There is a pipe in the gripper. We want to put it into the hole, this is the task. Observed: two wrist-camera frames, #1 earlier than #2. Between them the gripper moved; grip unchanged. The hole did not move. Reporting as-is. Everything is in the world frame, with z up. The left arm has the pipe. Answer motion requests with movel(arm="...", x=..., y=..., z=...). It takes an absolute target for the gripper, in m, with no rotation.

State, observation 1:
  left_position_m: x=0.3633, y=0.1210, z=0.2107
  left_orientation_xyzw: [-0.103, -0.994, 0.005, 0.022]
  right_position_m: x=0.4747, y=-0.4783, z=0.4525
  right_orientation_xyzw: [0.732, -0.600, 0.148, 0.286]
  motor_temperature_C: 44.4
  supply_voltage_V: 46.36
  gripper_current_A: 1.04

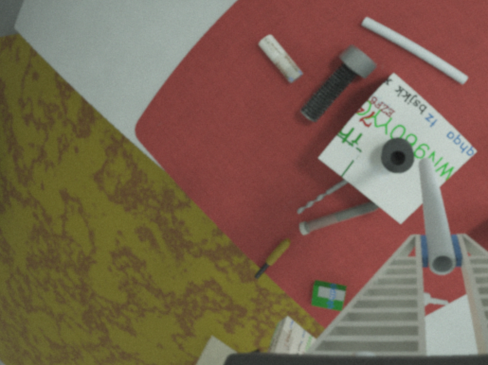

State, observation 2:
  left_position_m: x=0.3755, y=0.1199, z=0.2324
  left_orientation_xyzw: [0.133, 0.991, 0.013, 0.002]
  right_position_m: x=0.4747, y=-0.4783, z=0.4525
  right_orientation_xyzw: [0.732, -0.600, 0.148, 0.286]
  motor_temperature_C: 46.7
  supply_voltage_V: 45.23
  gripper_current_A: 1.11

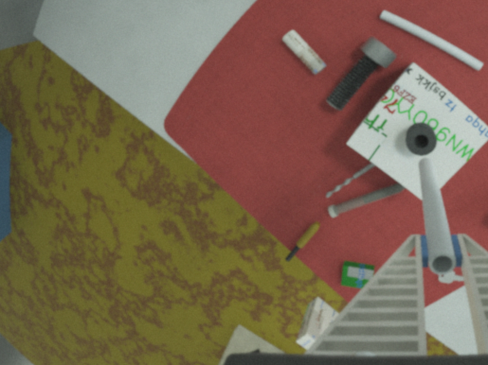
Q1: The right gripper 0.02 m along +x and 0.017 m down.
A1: movel(arm="right", x=0.4947, y=-0.4783, z=0.4355)
